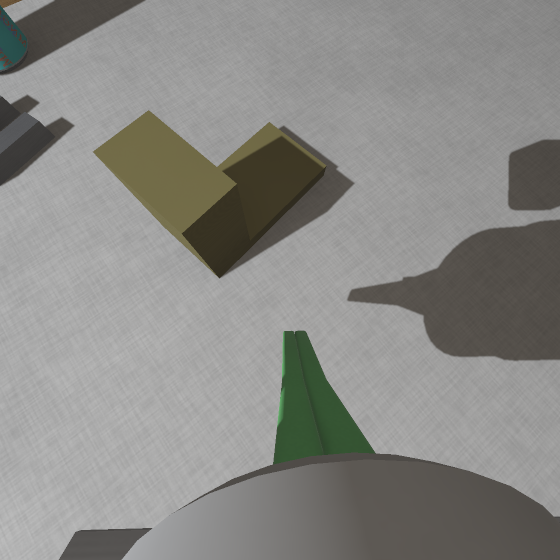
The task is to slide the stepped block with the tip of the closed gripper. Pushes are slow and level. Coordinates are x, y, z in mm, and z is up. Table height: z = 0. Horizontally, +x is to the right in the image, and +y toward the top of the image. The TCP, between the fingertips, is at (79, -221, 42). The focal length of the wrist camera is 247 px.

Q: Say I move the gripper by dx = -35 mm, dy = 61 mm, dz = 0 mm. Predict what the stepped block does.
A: It slides along with almost no turn.

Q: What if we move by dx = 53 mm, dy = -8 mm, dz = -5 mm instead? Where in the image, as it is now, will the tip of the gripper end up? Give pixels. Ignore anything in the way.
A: (399, 351)

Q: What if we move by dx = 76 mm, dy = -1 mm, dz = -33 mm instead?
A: (412, 338)

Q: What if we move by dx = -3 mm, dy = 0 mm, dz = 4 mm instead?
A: (289, 335)

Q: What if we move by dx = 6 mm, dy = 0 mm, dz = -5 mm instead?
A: (306, 336)

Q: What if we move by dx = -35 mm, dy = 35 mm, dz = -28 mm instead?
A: (234, 279)

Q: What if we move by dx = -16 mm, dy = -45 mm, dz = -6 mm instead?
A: (259, 437)

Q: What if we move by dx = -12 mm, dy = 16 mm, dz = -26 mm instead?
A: (270, 309)

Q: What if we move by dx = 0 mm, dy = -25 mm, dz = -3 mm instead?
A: (294, 390)
